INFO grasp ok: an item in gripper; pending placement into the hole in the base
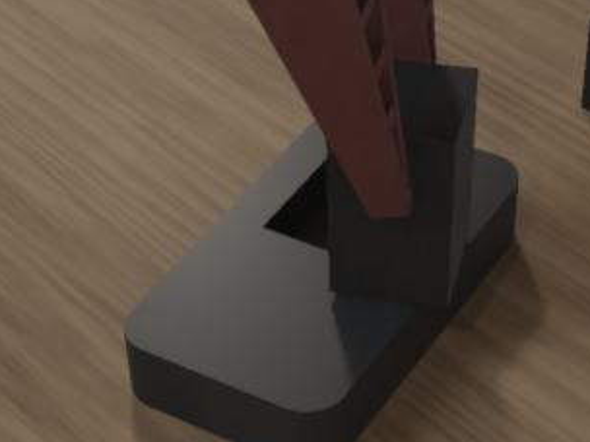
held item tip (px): [400, 261]
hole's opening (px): [348, 211]
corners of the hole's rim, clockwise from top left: [326, 158], [434, 195], [372, 267], [261, 227]
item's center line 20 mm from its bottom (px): [401, 190]
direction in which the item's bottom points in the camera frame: [0.06, 0.68, 0.73]
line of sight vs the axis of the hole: 51°
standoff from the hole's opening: 1.5 mm
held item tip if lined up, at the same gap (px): [348, 206]
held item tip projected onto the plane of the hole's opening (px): [400, 266]

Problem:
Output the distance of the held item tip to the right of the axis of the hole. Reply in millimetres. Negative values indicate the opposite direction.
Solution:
11.8

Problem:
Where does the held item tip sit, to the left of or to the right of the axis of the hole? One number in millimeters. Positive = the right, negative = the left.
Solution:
11.8

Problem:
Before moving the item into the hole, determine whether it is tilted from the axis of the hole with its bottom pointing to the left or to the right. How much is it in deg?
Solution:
0°

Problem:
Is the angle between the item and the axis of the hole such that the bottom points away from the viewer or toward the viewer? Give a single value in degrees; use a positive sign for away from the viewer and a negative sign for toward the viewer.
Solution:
0

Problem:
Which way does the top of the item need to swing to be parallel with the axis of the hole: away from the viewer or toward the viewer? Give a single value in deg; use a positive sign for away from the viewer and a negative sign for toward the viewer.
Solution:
0

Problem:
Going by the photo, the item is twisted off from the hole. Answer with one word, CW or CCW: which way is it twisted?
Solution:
CCW

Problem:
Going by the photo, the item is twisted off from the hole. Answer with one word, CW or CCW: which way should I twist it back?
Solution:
CW

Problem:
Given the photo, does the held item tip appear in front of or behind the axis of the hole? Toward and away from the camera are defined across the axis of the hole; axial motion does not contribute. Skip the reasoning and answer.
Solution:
in front

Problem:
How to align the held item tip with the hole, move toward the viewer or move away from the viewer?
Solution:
away

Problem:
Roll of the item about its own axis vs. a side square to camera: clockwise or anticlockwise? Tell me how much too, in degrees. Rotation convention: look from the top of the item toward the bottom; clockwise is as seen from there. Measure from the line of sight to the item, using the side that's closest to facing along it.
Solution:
11° clockwise
